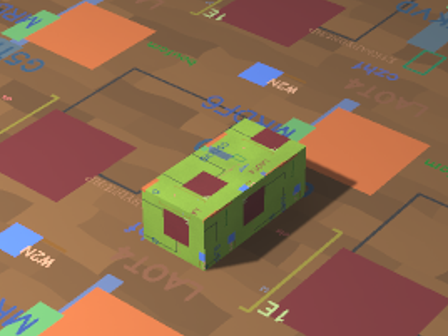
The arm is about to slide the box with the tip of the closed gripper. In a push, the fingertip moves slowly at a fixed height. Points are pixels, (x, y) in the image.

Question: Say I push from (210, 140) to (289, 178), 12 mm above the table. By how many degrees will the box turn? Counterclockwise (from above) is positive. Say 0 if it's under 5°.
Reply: -44
